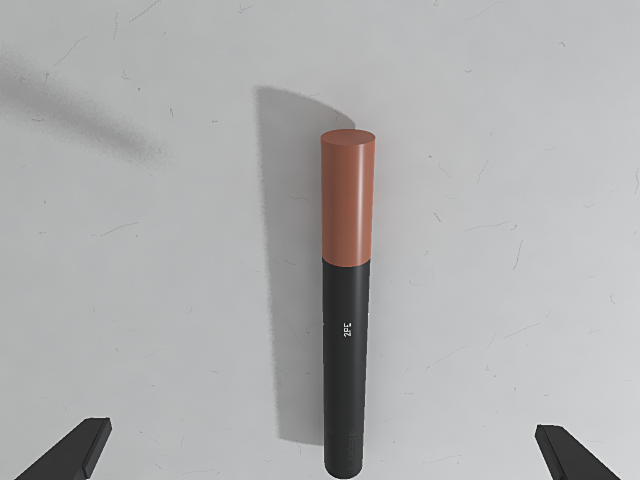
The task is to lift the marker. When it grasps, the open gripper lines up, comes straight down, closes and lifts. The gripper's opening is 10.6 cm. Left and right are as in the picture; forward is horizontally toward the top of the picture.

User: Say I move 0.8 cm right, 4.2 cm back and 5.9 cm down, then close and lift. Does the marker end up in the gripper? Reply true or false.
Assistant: true
